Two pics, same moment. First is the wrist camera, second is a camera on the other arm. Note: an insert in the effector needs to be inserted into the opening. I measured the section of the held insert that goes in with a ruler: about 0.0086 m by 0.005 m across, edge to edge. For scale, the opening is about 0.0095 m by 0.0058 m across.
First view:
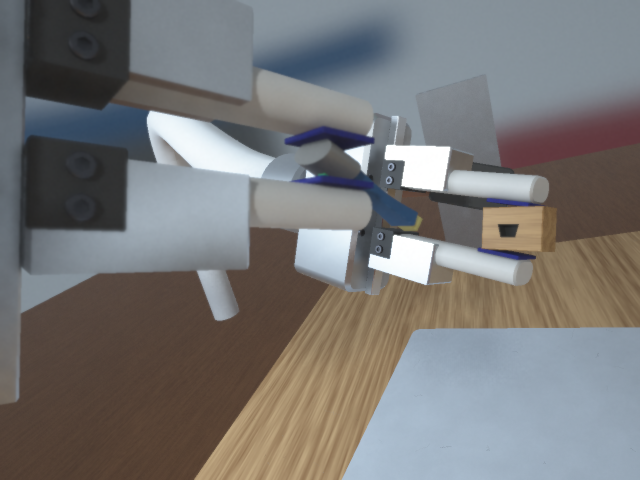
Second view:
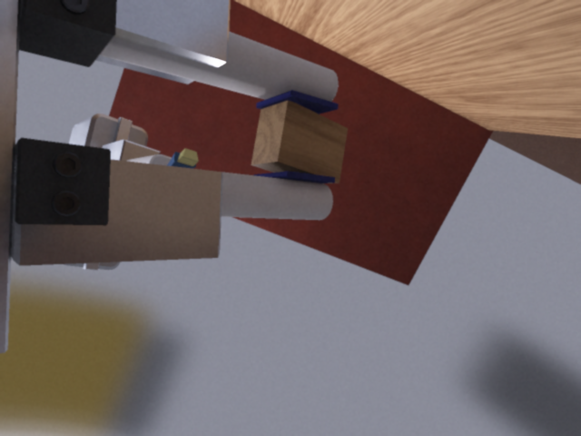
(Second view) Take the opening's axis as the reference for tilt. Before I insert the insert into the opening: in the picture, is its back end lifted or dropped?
Dropped

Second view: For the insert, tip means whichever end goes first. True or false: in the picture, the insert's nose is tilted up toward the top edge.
True

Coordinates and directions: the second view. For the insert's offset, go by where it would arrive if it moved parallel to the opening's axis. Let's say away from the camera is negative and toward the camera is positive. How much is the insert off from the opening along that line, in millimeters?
+8.2 mm

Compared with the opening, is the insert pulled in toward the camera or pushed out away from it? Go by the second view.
Pulled in

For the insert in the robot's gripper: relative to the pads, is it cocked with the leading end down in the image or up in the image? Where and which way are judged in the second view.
Up

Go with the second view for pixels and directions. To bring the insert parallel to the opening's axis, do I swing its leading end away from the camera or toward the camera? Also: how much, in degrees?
8° toward

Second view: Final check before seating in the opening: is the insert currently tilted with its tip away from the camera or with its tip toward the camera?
It is tilted with its tip 8° away from the camera.

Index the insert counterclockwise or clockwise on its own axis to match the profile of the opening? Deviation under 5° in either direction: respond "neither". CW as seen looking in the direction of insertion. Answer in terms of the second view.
neither
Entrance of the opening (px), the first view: [507, 230]
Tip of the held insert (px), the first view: [412, 225]
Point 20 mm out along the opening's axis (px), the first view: [487, 229]
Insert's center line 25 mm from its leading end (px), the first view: [375, 198]
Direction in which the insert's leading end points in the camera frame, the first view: [0.67, 0.37, 0.64]
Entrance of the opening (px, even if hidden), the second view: [284, 144]
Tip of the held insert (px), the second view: [190, 154]
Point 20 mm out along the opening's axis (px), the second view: [255, 150]
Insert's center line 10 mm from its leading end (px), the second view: [182, 162]
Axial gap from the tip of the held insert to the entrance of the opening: 63.4 mm
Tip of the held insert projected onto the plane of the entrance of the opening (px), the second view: [264, 137]
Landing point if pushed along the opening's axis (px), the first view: [489, 230]
